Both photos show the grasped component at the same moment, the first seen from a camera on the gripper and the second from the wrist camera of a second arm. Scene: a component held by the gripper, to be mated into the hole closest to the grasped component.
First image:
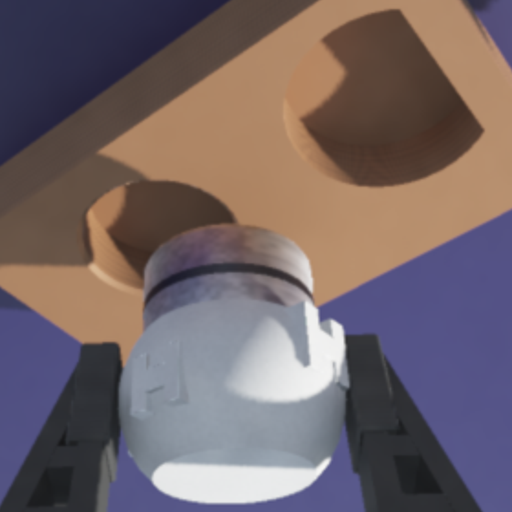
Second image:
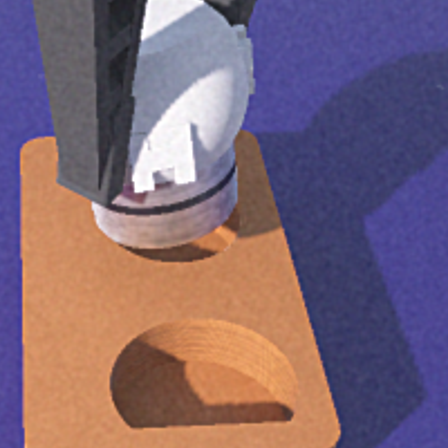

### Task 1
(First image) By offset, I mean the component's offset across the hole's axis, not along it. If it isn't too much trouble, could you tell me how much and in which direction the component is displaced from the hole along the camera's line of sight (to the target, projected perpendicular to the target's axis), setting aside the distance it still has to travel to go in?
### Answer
5.4 mm toward the camera

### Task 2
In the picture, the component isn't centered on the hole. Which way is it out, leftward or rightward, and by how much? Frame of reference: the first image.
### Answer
Rightward, 12.0 mm

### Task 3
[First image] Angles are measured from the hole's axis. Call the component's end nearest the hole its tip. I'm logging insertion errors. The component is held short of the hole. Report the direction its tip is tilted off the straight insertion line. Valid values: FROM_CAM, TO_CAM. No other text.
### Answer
TO_CAM

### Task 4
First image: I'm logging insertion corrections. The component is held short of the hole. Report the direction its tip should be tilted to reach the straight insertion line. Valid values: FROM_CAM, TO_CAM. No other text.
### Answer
FROM_CAM

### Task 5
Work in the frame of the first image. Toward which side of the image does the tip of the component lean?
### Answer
Left

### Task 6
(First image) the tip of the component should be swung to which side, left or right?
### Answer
right
